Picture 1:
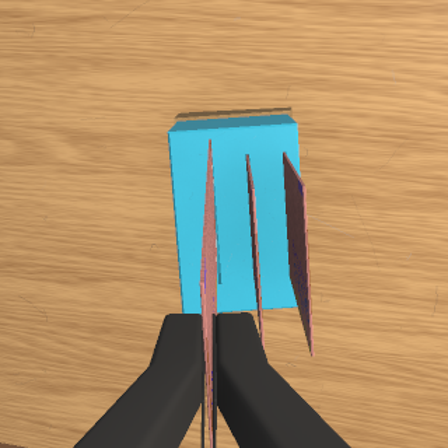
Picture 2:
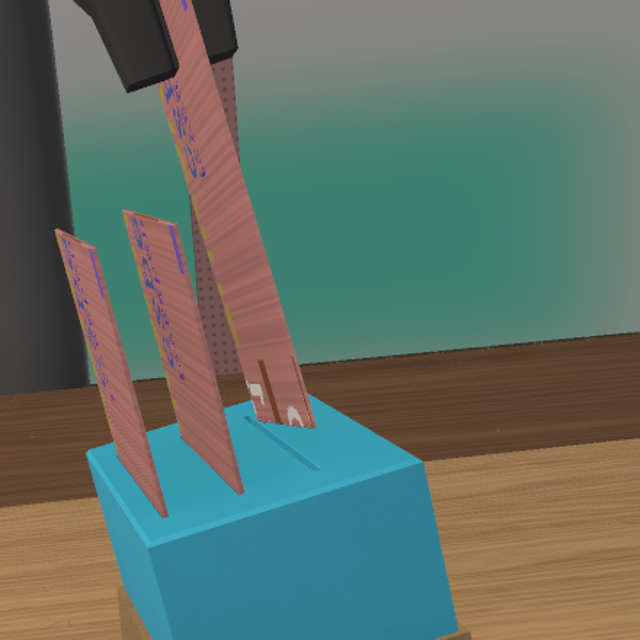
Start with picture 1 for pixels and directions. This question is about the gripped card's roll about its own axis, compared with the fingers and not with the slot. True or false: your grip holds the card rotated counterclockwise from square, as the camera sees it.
True
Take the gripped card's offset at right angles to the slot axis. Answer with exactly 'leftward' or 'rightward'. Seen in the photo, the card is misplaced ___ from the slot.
leftward
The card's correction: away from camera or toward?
Away from the camera.
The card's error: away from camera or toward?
Toward the camera.
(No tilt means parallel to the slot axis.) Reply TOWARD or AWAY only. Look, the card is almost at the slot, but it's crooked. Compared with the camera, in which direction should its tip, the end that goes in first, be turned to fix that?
AWAY
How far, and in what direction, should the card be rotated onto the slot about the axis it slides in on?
2 degrees counterclockwise
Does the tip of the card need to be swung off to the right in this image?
Yes.
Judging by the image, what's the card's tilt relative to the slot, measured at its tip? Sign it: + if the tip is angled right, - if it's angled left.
-3°
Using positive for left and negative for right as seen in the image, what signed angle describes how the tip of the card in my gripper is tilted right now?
3°
